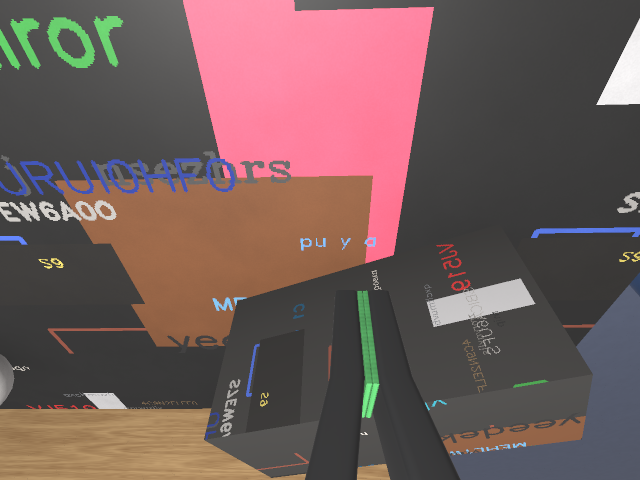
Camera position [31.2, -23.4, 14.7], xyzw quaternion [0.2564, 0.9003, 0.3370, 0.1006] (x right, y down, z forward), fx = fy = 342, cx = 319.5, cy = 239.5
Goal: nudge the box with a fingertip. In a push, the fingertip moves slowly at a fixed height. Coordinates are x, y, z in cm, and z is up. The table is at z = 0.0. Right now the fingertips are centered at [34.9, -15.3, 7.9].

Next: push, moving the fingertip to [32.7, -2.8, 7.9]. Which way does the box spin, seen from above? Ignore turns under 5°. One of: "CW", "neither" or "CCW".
CW

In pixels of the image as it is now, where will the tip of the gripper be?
[514, 428]

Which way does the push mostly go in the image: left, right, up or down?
right

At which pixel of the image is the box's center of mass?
[379, 358]

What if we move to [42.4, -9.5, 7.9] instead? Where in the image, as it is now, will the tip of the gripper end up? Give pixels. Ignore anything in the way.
[277, 421]

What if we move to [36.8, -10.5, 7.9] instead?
[372, 385]

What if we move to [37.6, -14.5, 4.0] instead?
[307, 267]

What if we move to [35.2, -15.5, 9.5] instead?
[350, 354]
